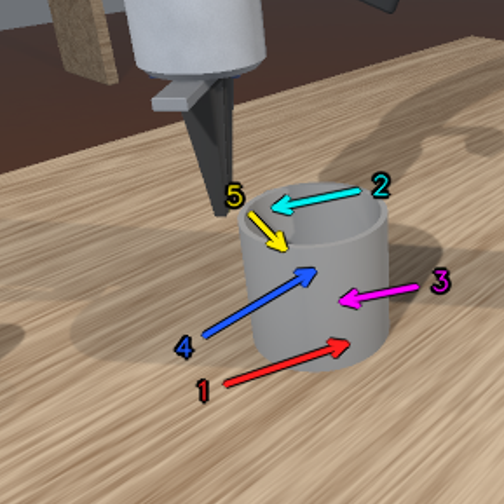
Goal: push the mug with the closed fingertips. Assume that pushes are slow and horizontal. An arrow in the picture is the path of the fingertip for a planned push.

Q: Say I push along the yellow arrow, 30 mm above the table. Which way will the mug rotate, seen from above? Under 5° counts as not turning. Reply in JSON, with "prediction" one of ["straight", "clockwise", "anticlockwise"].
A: {"prediction": "straight"}
